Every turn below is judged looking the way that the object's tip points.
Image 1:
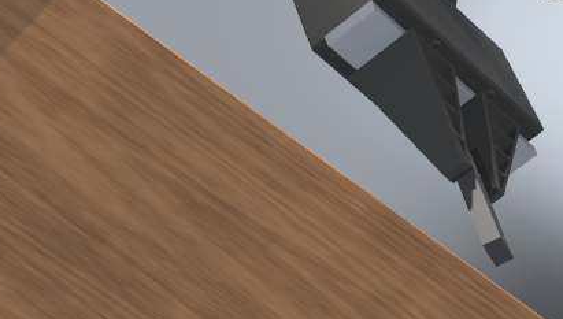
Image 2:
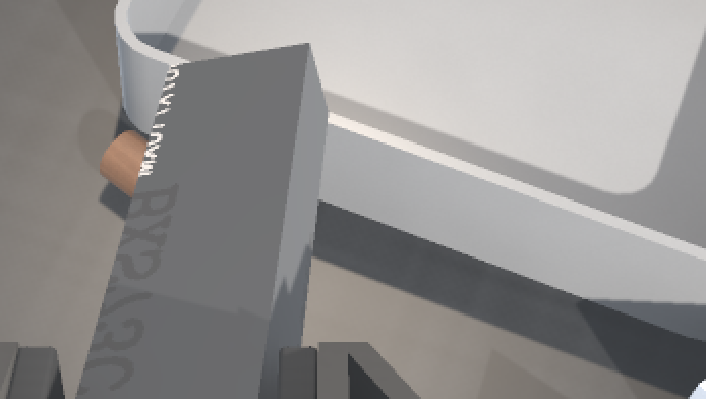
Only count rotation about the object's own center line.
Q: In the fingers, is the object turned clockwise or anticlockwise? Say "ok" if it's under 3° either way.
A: Anticlockwise
